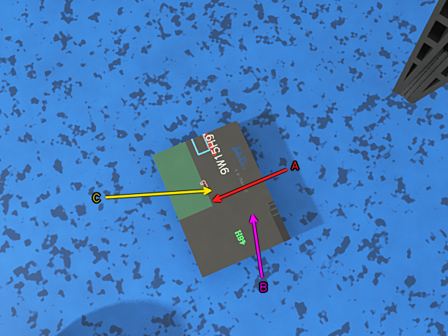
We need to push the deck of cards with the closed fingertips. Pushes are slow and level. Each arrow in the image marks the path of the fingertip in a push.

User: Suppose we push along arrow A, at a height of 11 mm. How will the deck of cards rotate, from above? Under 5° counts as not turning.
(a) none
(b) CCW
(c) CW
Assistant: a
